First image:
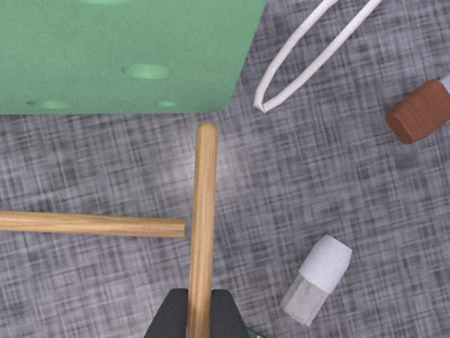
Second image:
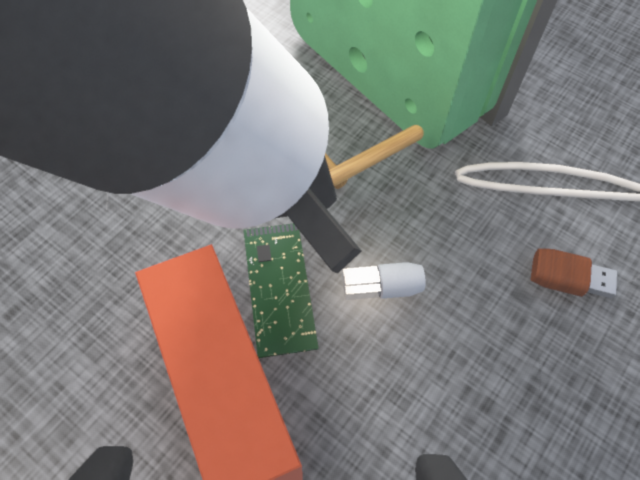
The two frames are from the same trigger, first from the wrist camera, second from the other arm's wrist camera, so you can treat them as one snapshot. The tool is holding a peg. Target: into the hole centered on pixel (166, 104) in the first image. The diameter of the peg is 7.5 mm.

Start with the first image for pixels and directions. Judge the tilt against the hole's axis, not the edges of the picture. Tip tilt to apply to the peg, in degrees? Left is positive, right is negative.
+4°

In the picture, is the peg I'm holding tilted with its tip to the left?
No

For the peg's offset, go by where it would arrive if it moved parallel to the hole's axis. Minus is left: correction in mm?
-13.9 mm

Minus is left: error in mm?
13.9 mm

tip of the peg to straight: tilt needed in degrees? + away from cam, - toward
-4°

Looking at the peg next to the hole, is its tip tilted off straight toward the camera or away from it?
Its tip is tilted off away from the camera.
